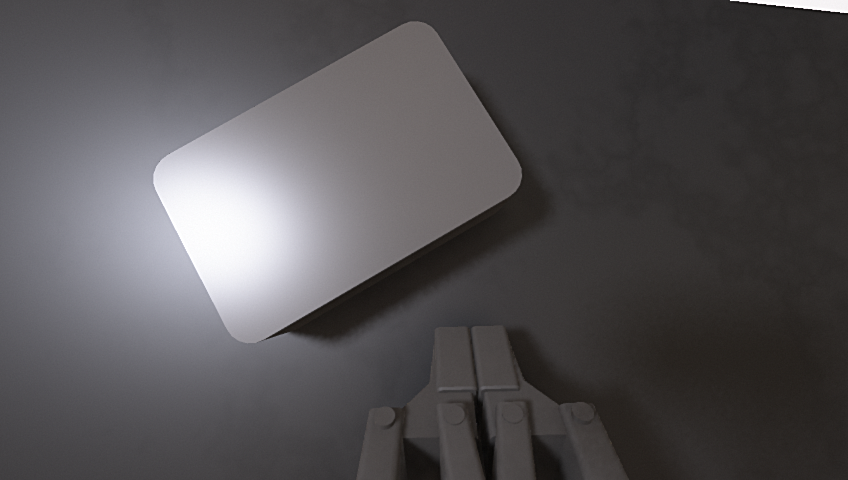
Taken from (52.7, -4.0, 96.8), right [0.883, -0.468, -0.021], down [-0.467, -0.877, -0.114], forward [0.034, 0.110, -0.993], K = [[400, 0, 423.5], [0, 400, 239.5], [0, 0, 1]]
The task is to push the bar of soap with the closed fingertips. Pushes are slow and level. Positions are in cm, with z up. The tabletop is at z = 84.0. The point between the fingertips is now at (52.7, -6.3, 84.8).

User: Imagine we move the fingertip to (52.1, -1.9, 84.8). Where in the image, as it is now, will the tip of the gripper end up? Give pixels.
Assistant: (383, 231)

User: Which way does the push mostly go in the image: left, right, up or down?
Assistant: up

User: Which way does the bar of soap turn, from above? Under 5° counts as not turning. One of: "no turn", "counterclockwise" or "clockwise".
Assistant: no turn

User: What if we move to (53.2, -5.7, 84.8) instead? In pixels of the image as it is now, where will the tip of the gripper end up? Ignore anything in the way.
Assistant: (475, 328)
